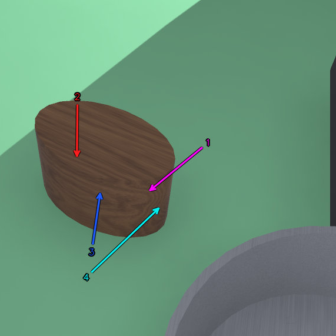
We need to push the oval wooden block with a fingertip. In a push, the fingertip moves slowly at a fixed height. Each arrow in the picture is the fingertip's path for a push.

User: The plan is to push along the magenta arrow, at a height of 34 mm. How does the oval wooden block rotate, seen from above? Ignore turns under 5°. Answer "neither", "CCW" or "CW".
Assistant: CW
